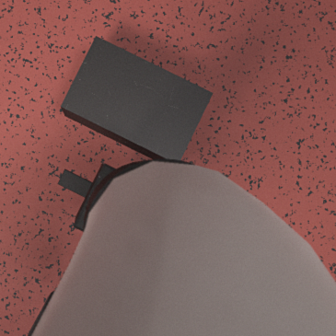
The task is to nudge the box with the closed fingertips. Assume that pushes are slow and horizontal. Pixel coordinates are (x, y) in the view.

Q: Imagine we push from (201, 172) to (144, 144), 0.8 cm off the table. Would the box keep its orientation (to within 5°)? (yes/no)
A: no

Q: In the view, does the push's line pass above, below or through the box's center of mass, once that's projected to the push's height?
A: Below it

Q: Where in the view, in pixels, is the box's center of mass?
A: (132, 105)

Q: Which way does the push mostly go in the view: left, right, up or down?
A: left
